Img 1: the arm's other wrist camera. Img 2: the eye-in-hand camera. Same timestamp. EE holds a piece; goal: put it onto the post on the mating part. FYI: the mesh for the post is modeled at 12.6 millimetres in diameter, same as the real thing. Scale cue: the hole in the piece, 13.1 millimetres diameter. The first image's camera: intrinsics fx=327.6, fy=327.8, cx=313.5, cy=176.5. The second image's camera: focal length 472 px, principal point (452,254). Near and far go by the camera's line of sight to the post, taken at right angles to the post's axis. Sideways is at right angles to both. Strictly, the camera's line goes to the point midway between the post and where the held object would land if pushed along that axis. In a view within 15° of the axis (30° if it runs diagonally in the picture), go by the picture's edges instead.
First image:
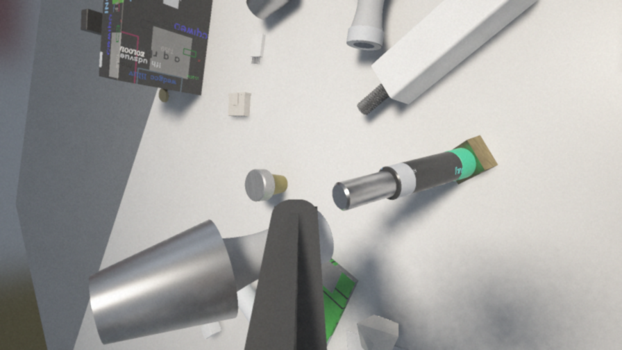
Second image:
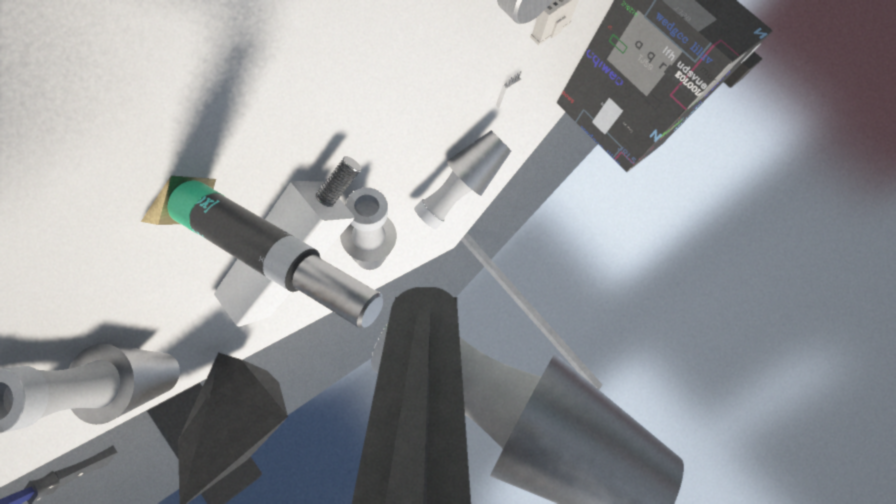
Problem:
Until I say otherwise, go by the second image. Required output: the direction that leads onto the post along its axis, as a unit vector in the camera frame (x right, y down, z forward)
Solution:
[-0.85, -0.44, 0.30]
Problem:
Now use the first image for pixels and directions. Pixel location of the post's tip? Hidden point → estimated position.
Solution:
(339,197)
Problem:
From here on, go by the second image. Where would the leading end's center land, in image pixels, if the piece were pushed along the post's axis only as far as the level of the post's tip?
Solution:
(354,310)
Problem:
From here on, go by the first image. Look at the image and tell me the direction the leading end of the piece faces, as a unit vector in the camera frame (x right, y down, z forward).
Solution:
[0.85, -0.19, 0.50]
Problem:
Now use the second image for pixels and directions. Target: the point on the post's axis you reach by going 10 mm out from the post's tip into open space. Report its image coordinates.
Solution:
(398,327)
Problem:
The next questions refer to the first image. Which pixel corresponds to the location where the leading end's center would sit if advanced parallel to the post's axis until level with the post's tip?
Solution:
(346,225)
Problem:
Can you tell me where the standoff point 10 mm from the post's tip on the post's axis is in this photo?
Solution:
(319,202)
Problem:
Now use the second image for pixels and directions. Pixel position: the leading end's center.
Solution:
(395,335)
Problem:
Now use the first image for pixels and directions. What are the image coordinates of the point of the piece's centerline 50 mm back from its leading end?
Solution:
(189,278)
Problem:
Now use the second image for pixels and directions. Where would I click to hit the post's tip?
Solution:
(372,312)
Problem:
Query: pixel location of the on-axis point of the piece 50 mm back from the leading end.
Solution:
(561,435)
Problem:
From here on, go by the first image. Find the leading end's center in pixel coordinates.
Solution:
(318,234)
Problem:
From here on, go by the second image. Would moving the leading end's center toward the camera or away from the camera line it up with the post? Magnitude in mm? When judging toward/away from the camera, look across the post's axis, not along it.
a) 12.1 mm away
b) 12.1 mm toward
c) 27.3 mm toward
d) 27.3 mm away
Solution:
a
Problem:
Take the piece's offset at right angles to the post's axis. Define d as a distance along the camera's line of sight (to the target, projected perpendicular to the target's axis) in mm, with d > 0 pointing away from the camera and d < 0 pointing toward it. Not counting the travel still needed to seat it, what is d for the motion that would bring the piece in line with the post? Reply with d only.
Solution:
12.1
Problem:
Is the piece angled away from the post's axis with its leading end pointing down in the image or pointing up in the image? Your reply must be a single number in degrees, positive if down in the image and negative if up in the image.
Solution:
0
